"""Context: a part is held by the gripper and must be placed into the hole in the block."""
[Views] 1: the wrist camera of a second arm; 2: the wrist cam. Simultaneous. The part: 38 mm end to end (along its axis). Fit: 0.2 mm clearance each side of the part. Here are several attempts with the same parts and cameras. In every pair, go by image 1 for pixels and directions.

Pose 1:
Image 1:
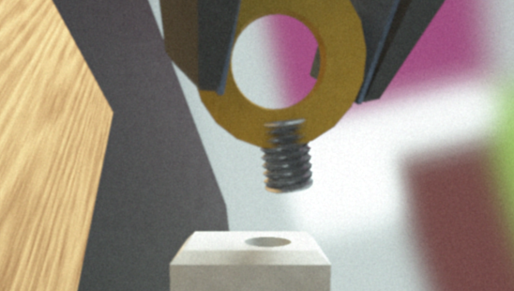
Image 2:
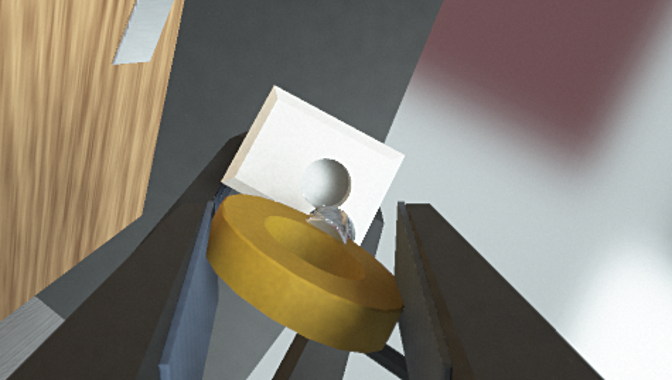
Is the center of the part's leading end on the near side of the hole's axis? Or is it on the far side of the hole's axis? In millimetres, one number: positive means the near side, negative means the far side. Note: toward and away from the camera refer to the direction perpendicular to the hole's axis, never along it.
6.8
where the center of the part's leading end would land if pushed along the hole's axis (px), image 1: (288, 249)
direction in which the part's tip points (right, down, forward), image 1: [0.12, 0.95, 0.30]

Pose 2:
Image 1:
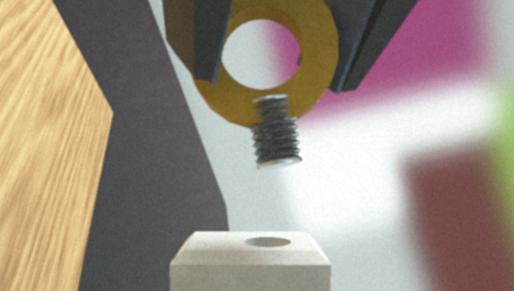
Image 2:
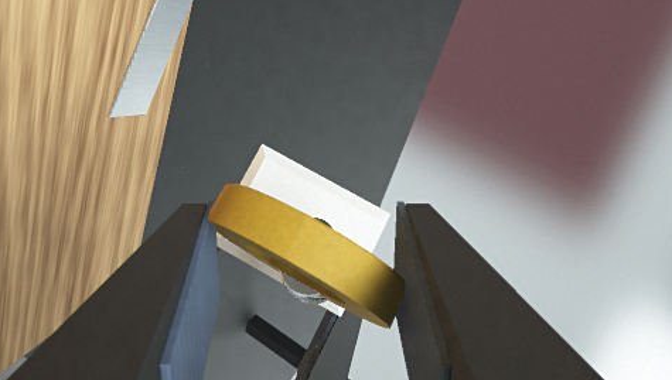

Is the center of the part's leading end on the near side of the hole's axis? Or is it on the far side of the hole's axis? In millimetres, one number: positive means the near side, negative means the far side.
3.9
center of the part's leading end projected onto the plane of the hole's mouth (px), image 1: (279, 245)
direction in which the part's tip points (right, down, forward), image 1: [0.16, 0.99, -0.02]
